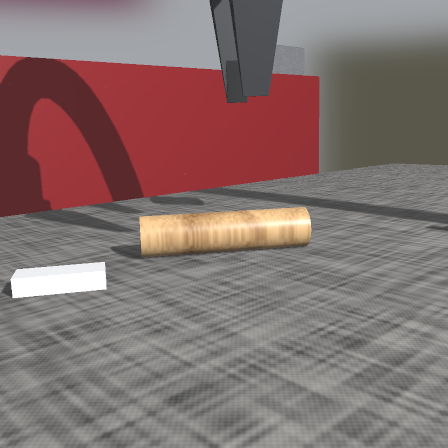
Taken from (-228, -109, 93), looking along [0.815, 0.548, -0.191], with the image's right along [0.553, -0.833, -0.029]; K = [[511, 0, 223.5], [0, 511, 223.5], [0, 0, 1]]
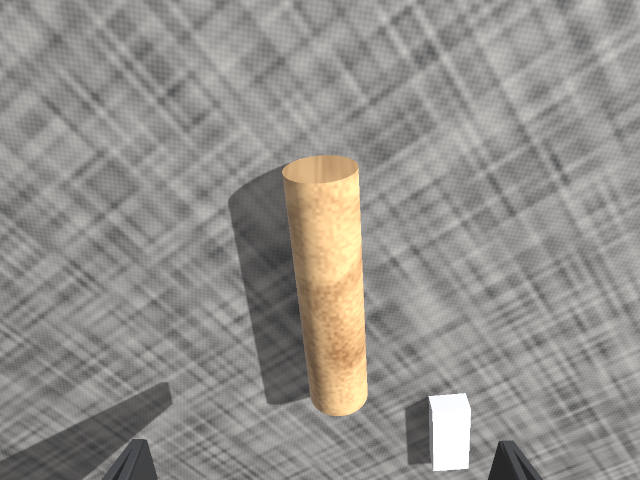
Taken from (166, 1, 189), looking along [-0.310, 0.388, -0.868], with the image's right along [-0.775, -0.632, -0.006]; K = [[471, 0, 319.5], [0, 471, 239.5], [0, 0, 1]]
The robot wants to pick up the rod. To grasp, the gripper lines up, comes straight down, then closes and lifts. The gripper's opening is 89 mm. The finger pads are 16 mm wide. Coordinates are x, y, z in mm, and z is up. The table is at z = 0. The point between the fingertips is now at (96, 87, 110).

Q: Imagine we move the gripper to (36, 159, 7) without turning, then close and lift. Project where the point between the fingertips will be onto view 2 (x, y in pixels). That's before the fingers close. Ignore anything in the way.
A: (324, 398)

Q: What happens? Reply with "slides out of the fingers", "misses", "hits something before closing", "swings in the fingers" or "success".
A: misses

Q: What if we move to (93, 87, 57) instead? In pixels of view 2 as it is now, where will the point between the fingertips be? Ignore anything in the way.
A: (327, 329)

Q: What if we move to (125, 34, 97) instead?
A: (370, 236)

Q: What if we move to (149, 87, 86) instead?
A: (171, 298)

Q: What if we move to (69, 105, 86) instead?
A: (348, 452)
